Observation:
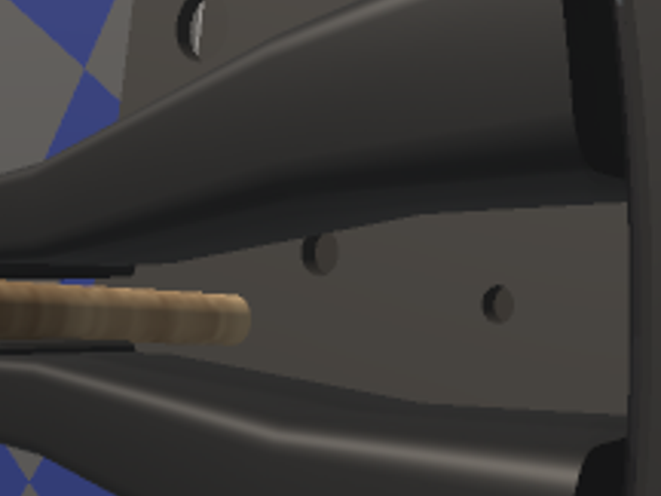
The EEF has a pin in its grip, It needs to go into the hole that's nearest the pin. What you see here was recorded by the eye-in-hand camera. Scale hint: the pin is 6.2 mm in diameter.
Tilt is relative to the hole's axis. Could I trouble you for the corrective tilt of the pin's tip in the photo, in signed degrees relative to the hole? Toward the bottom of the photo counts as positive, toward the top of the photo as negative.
-2°

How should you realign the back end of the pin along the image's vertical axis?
Tilt it down

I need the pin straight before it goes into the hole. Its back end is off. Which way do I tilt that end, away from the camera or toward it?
Toward the camera.

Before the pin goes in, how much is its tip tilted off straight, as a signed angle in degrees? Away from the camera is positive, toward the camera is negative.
-3°

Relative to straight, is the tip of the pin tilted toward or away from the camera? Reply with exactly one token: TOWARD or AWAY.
TOWARD

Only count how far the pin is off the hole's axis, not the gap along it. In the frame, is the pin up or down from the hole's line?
It's down from the line in the frame.

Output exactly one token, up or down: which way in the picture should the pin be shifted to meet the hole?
up

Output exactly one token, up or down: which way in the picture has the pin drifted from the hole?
down

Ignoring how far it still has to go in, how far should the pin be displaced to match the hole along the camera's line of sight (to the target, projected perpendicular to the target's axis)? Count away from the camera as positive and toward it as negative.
+3.0 mm

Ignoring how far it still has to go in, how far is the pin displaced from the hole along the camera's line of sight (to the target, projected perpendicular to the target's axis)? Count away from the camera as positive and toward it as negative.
-3.0 mm

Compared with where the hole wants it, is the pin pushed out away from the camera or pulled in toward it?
Pulled in
